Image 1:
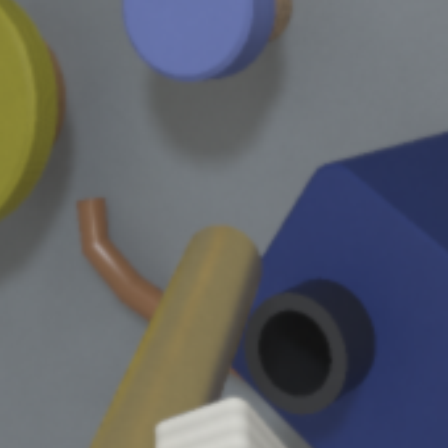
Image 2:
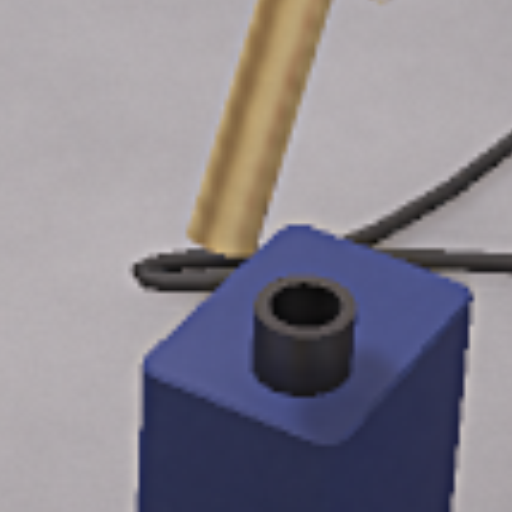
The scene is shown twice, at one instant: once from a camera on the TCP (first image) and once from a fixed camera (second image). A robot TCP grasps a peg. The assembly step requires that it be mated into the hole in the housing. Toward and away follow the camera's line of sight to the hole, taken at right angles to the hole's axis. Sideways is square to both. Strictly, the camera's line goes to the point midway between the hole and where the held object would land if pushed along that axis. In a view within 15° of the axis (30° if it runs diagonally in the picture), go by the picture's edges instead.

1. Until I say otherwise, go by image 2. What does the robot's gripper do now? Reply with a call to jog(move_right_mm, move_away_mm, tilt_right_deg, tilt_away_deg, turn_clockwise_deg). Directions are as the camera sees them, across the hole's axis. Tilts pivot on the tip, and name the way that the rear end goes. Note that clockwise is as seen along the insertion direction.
jog(11.3, 4.1, -13, -17, 0)
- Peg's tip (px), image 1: [223, 264]
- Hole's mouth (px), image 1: [294, 353]
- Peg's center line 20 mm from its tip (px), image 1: [186, 353]
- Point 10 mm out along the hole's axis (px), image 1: [258, 372]
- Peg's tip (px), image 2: [221, 241]
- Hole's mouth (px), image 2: [305, 305]
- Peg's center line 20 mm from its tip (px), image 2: [265, 95]
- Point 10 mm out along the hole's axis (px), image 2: [309, 242]
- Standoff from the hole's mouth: 13 mm
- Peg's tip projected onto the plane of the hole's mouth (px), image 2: [217, 321]
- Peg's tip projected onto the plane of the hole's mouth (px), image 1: [269, 247]
